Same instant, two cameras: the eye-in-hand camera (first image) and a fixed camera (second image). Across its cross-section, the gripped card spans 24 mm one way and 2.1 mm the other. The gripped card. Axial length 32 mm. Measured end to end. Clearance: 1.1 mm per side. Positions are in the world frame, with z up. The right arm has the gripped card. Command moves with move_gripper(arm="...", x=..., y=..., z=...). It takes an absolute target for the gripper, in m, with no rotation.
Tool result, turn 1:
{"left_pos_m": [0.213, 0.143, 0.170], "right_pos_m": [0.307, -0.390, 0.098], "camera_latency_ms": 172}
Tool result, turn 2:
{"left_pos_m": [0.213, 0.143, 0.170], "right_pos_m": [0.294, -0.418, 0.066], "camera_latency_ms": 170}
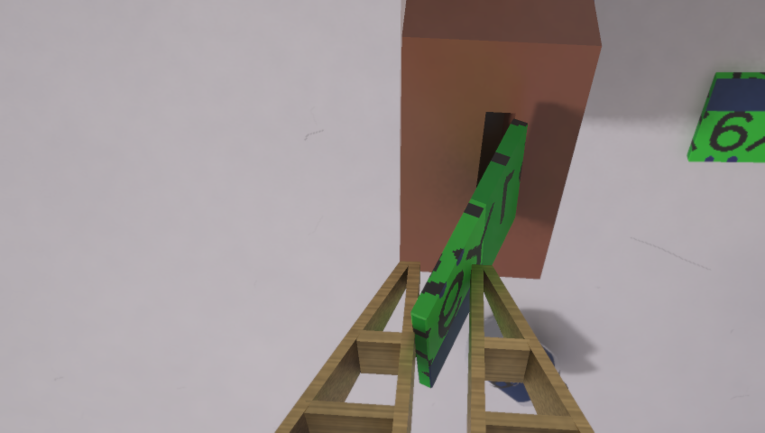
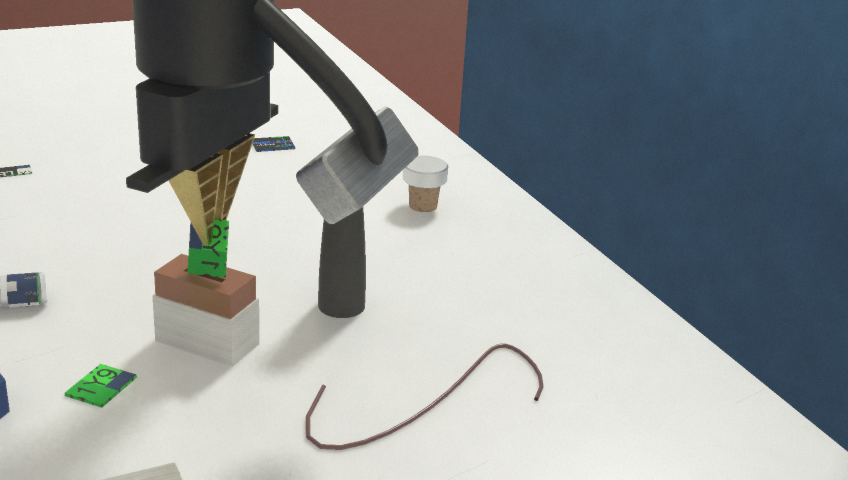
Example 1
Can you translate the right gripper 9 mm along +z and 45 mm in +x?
move_gripper(arm="right", x=0.339, y=-0.418, z=0.075)

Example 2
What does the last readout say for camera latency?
170 ms
